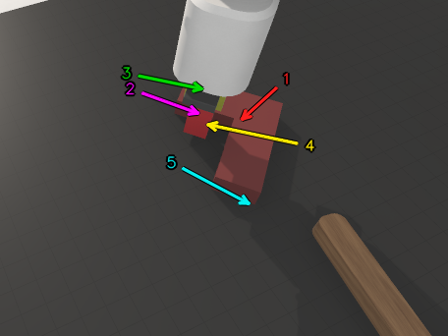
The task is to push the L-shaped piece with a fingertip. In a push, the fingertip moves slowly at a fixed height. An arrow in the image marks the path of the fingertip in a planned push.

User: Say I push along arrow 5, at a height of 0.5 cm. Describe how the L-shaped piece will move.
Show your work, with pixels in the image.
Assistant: The push goes from (183, 168) to (248, 203).
In the image, it goes mostly right.
The center of mass is at (234, 129).
The push's line passes below the center of mass.
Pushing right, below the center of mass, turns it counterclockwise.
Answer: It slides, and turns counterclockwise by about 25° (seen from above).
